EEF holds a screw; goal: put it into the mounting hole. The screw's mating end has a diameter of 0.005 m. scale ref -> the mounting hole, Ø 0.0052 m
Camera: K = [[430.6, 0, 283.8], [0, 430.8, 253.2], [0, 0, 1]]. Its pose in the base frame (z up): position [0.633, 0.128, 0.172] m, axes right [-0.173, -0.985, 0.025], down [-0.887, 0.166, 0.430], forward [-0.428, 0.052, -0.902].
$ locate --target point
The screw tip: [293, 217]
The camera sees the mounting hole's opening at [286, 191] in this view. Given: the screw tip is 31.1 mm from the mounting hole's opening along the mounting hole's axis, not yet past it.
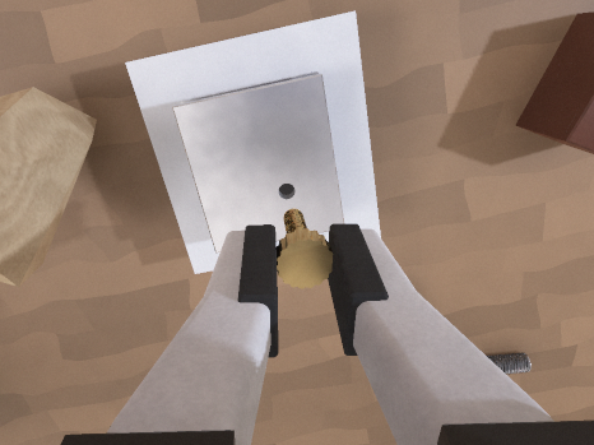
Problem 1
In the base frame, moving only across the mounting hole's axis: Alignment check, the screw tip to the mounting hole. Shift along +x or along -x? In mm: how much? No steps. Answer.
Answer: 3 mm -x
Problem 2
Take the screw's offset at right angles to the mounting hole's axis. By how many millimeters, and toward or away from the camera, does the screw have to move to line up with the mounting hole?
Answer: 3 mm away from the camera.
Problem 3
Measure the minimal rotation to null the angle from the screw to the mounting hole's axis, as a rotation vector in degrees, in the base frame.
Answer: [-3, 6, 0]
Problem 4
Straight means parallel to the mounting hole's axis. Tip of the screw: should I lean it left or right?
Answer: Right.
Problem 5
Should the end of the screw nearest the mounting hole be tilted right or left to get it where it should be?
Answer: right
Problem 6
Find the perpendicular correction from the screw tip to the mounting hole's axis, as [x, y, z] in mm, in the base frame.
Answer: [-2.9, 1.2, 0.0]
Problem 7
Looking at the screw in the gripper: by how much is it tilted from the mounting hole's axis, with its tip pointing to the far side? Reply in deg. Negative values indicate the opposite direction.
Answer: -6
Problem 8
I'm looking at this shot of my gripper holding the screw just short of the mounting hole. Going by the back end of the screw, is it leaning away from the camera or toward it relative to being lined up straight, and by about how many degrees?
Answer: Away from the camera, 6°
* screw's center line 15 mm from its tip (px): [301, 247]
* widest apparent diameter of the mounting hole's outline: 17 px
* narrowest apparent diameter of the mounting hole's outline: 16 px
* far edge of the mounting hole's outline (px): [287, 199]
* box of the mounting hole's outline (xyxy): [278, 183, 295, 199]
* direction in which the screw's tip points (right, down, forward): [-0.10, -0.51, 0.86]
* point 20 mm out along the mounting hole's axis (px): [289, 213]
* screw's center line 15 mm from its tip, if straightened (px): [296, 241]
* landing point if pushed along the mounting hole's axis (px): [288, 181]
